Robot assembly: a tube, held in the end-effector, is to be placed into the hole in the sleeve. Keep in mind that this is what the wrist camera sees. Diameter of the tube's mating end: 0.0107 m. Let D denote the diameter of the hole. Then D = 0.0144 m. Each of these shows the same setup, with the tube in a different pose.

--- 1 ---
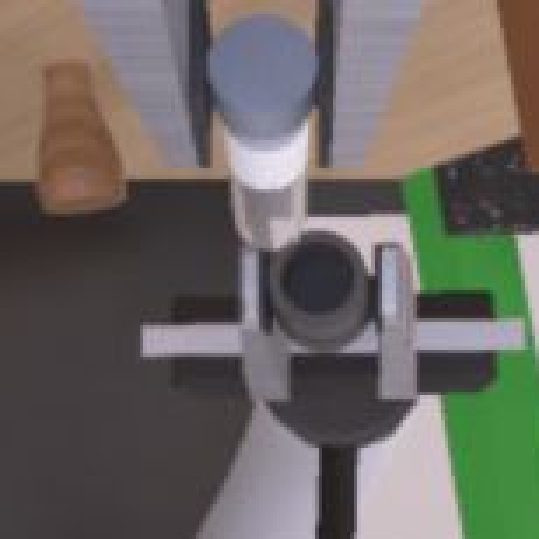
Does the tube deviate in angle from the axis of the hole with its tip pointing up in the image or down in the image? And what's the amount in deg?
Down, 10 degrees

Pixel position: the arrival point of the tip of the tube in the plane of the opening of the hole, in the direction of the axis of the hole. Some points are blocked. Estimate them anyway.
(291, 272)

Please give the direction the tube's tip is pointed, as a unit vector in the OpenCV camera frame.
[-0.02, 0.33, 0.94]

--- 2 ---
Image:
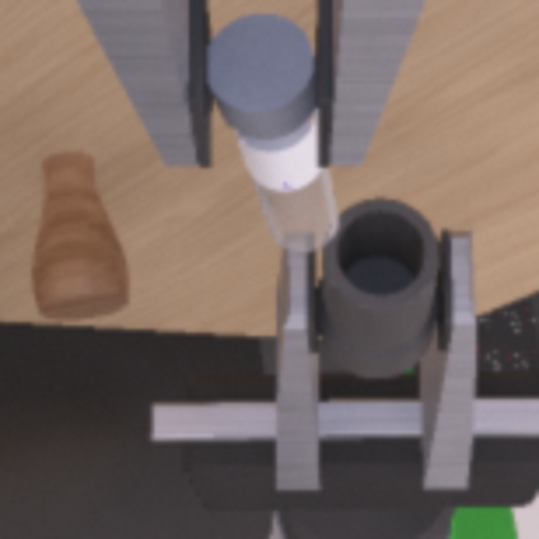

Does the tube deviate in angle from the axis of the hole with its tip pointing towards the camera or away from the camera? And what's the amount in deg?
0 degrees

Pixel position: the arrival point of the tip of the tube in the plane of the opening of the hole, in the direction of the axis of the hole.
(306, 254)

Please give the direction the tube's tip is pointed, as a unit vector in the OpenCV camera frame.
[0.08, 0.34, 0.94]

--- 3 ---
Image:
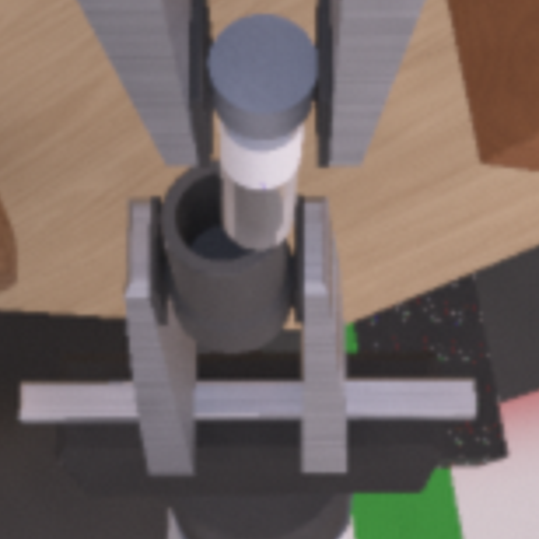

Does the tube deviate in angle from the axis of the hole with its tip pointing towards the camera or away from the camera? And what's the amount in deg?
0 degrees

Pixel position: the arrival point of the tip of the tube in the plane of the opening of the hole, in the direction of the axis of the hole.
(258, 218)

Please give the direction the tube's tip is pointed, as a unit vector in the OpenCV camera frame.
[-0.05, 0.33, 0.94]

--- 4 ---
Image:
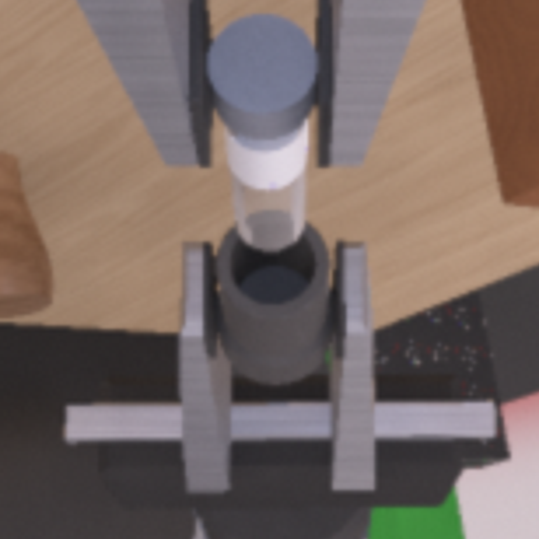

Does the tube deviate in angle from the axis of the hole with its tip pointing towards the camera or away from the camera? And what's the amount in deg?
0 degrees

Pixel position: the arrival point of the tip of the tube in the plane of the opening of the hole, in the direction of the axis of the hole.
(272, 263)

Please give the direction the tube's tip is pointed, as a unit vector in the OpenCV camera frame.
[-0.02, 0.33, 0.94]

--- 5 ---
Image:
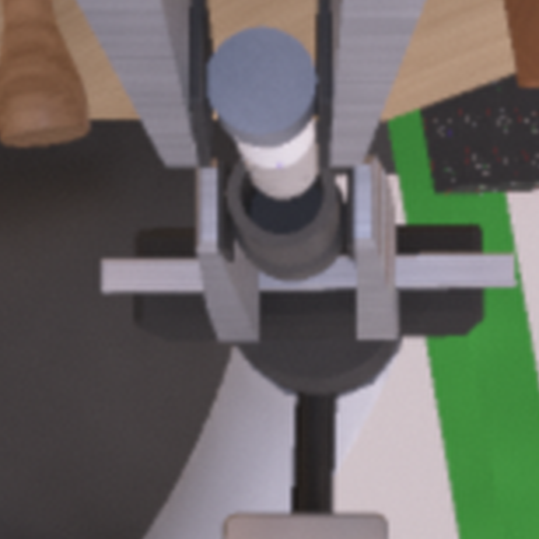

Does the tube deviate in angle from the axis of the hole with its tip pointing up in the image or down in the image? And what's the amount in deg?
0 degrees

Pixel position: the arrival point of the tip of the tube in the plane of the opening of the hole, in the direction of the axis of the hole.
(291, 192)

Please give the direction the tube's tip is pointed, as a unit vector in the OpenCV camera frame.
[0.02, 0.14, 0.99]

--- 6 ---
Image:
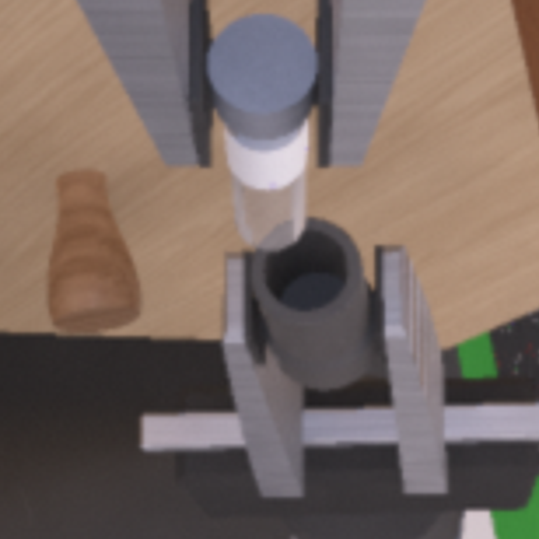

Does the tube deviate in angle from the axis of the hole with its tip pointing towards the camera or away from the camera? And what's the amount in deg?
Away, 2 degrees

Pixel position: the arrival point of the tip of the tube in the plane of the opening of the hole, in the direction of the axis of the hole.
(287, 269)

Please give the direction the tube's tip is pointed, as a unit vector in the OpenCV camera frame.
[-0.02, 0.33, 0.94]

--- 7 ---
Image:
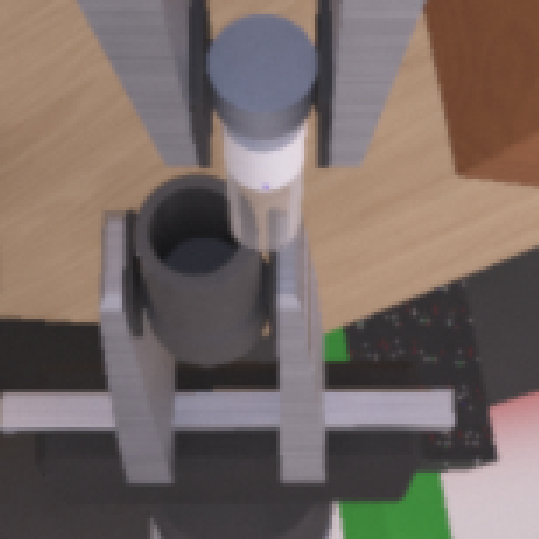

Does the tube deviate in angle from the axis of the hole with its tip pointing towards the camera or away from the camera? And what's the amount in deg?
0 degrees

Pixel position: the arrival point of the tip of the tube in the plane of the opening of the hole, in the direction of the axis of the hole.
(265, 224)

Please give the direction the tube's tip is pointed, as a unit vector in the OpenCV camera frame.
[-0.03, 0.33, 0.94]
